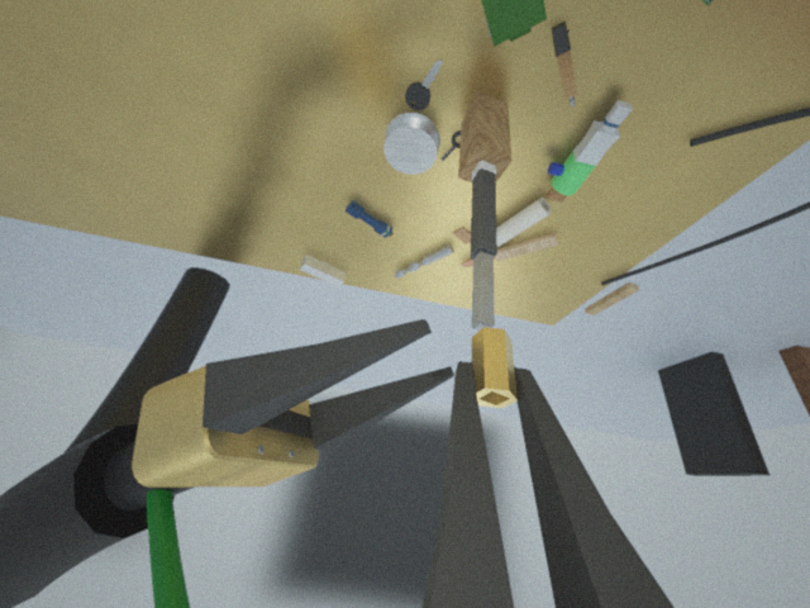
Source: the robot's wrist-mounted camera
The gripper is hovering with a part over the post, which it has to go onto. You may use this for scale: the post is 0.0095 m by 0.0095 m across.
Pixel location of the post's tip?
(482, 328)

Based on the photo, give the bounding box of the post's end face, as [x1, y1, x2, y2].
[472, 323, 493, 332]

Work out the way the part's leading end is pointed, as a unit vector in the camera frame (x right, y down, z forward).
[0.14, -0.73, 0.66]

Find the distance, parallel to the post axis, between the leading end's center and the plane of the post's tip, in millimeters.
10 mm

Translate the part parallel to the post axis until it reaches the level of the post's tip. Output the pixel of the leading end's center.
(491, 319)

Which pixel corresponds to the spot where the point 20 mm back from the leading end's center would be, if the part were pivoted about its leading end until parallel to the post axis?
(491, 376)

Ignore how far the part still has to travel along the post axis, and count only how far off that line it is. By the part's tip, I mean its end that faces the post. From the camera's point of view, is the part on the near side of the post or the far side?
The near side.

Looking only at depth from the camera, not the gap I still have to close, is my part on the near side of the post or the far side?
It's on the near side.

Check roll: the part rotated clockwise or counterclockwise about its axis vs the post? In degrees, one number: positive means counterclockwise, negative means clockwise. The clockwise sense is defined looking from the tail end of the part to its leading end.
-6

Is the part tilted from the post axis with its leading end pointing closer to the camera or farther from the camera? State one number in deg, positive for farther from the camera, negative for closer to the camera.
12

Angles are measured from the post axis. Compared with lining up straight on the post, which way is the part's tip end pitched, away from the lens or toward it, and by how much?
Away from the lens, 12°
